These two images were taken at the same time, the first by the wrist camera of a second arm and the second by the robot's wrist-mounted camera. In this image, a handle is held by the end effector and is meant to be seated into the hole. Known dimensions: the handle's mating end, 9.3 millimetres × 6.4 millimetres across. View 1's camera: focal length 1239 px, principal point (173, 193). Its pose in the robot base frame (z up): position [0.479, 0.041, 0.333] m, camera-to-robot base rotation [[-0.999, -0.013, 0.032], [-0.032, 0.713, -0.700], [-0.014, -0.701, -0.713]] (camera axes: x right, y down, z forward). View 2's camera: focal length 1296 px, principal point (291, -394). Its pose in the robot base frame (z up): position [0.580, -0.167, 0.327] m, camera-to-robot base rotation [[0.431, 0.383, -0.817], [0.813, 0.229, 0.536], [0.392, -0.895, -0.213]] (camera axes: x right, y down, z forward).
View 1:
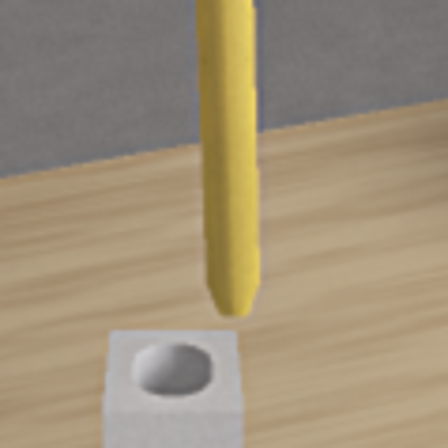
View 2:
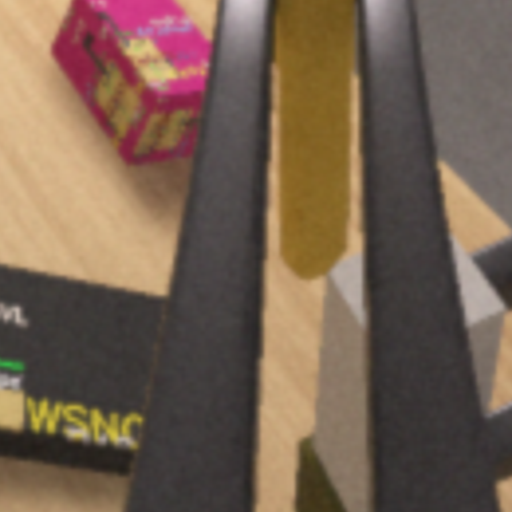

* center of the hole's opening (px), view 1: (173, 368)
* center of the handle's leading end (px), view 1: (233, 308)
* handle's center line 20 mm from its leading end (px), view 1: (228, 149)
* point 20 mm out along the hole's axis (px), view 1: (173, 206)
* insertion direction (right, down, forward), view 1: [0.00, 0.92, 0.38]
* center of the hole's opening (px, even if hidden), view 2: (414, 287)
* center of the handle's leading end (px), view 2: (313, 264)
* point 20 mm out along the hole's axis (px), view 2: (428, 174)
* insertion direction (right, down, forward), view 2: [-0.04, 0.91, 0.41]
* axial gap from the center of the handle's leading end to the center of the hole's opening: 2 mm
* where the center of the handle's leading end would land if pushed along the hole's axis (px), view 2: (313, 274)
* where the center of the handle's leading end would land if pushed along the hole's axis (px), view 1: (233, 322)
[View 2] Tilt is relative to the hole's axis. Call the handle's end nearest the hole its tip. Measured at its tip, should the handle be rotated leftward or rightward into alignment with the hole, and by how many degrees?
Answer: Leftward, 2°
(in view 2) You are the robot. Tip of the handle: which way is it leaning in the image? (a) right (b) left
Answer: a
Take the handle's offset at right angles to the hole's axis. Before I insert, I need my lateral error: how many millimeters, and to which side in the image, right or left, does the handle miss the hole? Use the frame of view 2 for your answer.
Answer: 13 mm, left
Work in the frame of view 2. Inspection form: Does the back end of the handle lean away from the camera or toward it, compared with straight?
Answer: The back end leans 5° toward the camera.
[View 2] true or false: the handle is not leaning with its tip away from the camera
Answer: false
